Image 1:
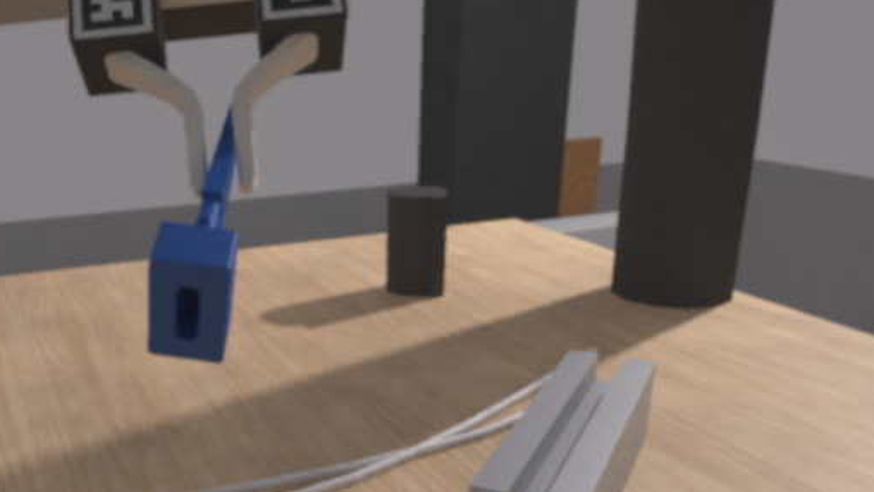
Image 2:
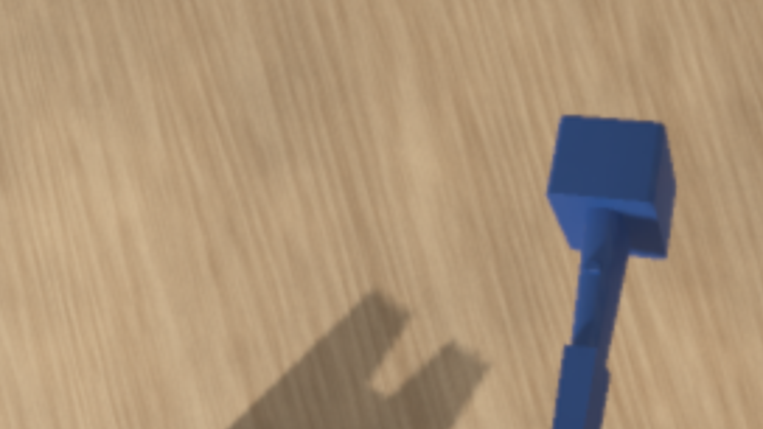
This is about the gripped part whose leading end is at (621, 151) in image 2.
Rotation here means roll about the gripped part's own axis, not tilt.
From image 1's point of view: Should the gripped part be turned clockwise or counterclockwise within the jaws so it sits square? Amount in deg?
counterclockwise, 9.5°
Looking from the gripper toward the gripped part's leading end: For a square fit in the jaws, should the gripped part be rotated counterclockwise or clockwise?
clockwise
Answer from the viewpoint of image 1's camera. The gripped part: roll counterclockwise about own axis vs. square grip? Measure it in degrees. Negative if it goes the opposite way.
-9.5
